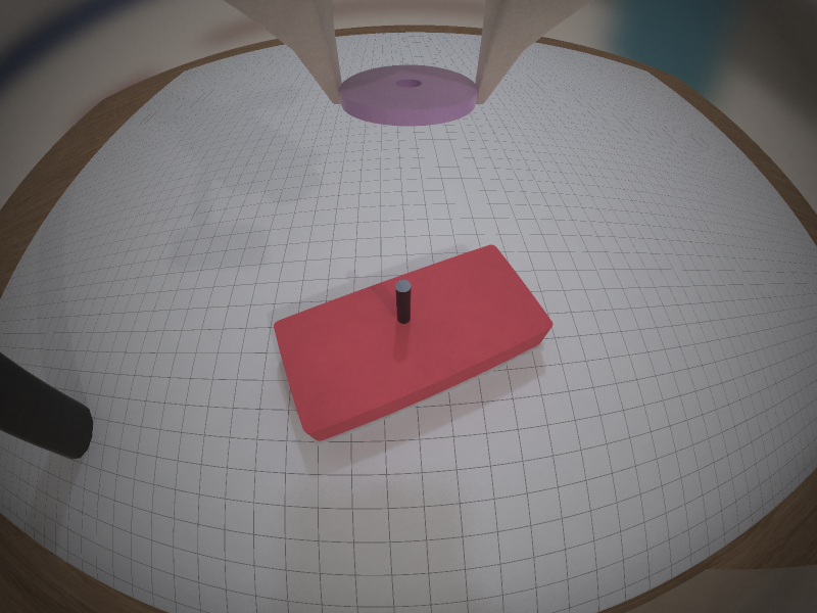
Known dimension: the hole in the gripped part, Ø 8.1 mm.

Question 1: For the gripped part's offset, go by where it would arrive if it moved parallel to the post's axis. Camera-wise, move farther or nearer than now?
Nearer

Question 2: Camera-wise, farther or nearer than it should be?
Farther

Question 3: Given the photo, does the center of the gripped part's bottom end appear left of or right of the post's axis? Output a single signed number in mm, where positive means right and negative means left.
3

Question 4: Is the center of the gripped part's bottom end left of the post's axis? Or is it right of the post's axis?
Right

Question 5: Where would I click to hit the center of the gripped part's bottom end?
(408, 97)

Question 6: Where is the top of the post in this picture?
(403, 285)

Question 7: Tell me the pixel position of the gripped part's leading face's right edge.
(474, 100)

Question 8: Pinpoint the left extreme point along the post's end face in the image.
(395, 286)

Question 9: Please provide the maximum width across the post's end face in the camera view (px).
16

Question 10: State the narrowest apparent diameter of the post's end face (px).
13

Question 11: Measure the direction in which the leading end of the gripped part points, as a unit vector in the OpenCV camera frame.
[0.00, 0.54, 0.84]

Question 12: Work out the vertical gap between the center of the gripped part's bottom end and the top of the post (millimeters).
88

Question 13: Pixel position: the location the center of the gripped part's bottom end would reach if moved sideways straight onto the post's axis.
(399, 110)

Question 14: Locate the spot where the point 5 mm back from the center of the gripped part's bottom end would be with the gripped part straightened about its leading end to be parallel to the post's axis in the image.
(408, 83)

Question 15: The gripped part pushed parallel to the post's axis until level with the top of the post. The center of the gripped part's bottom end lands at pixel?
(408, 269)

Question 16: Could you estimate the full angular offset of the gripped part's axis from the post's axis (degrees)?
0
